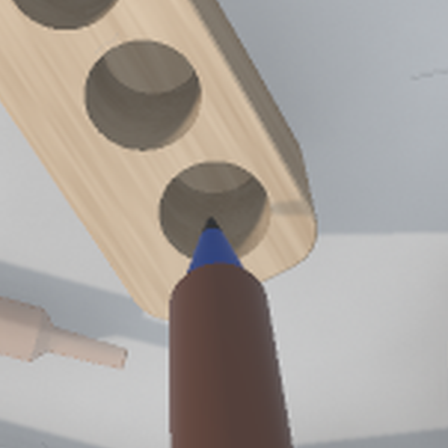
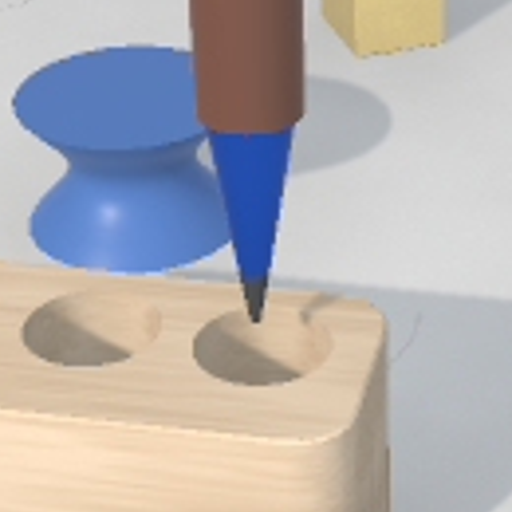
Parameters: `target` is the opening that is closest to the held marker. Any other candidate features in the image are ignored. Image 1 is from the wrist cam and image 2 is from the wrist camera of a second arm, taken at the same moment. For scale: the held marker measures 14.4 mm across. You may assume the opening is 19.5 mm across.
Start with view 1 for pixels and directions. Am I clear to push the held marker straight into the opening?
Yes. It's lined up and straight, so guide it straight in.
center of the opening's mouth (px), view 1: (214, 213)
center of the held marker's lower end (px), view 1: (210, 221)
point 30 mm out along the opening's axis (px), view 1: (215, 292)
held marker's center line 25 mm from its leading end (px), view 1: (216, 286)
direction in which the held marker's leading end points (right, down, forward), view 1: [-0.05, -0.57, 0.82]
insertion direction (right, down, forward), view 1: [-0.01, -0.57, 0.82]
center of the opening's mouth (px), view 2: (262, 344)
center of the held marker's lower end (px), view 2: (255, 320)
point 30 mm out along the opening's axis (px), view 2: (253, 154)
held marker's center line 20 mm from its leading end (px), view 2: (251, 191)
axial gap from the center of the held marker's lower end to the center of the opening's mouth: 4.3 mm
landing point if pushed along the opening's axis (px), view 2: (257, 345)
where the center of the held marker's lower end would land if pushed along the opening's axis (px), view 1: (210, 211)
